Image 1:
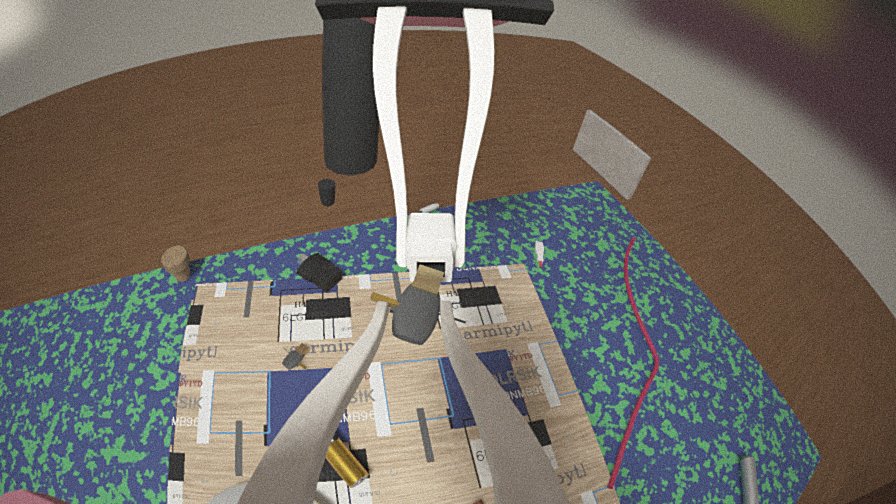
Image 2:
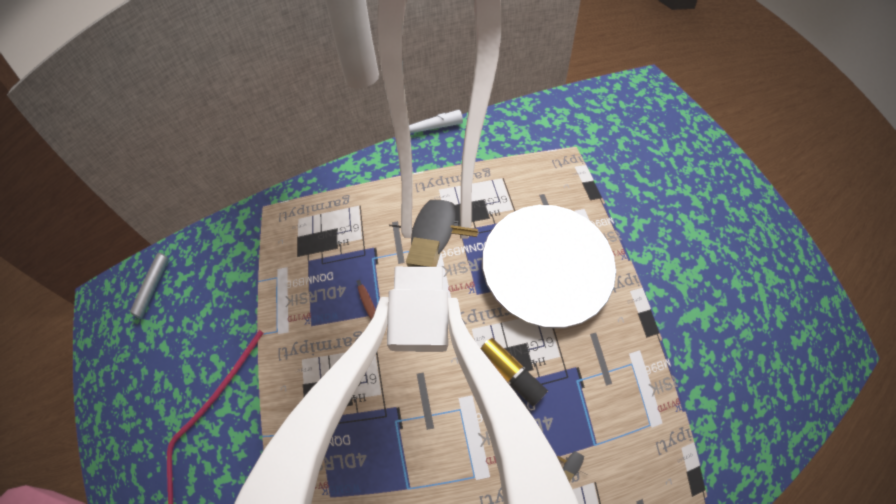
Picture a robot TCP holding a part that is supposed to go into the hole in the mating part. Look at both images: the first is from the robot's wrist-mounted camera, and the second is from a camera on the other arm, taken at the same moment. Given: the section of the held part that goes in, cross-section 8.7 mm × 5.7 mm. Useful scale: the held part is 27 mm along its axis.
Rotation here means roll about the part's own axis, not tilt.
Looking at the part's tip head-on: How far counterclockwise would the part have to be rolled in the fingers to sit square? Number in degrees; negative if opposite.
-10
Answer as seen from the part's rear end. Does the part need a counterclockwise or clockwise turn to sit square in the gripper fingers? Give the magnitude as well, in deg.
counterclockwise, 10 deg
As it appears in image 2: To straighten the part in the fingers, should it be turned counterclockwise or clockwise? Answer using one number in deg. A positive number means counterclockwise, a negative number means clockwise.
-10
